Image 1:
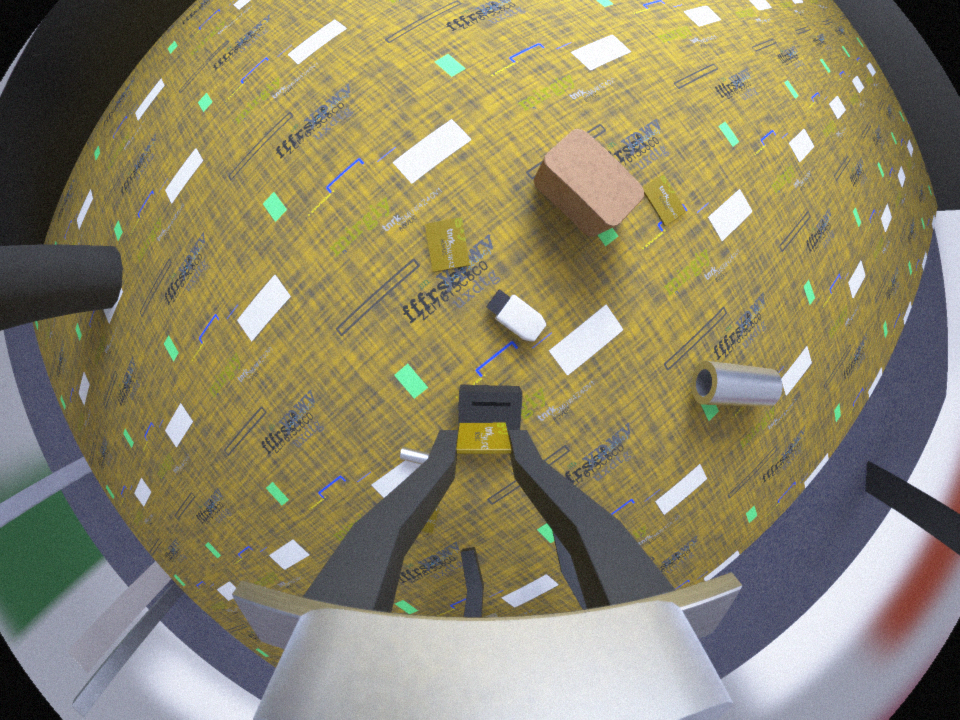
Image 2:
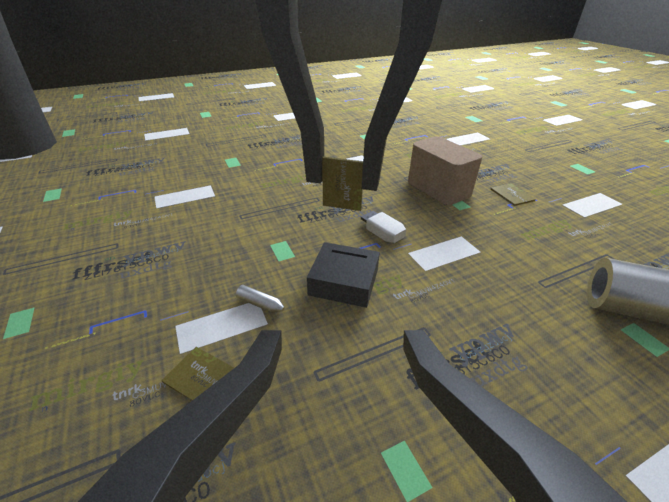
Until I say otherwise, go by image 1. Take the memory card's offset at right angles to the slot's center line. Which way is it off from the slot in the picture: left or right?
Left

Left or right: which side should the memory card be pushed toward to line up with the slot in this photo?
right
